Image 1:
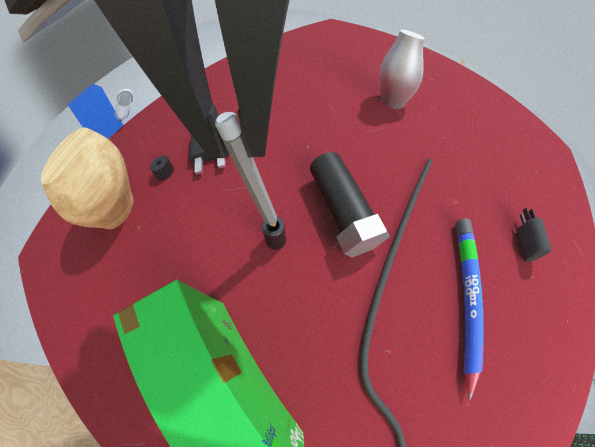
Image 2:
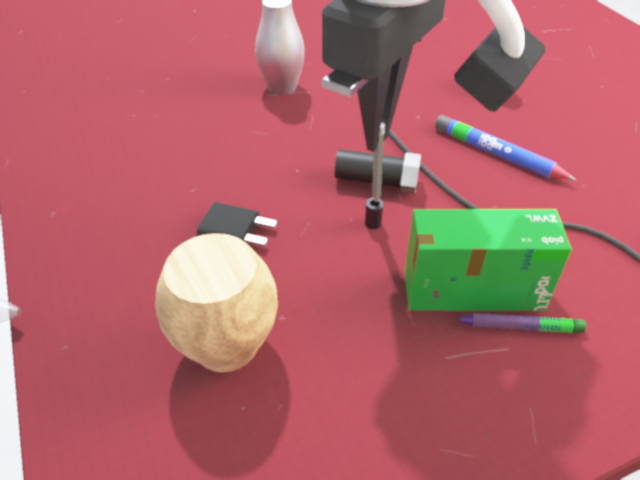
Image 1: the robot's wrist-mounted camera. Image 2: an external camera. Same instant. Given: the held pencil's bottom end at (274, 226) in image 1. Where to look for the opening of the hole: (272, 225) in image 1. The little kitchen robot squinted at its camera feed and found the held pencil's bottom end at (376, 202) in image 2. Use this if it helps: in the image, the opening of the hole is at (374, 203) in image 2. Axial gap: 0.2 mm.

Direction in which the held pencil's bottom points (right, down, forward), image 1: [0.12, 0.44, 0.89]
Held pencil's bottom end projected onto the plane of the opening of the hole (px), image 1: (274, 226)
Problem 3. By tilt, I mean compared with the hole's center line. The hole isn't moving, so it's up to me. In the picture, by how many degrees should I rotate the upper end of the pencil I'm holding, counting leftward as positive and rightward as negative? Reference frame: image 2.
-2°
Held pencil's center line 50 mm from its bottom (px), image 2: (377, 159)
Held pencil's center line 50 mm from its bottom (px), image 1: (252, 179)
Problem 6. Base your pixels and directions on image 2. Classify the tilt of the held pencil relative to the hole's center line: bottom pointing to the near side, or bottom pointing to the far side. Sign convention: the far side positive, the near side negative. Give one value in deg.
7
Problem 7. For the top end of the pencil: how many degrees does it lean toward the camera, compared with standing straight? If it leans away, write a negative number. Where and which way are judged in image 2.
+7°
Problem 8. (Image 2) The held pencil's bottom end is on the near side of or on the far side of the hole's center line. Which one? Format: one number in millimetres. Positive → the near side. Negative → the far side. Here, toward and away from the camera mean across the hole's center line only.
-0.6
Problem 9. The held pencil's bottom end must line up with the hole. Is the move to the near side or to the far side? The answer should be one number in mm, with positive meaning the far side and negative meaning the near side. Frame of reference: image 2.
-0.6
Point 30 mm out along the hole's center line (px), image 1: (267, 199)
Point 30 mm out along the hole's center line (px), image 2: (376, 175)
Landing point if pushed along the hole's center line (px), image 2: (376, 202)
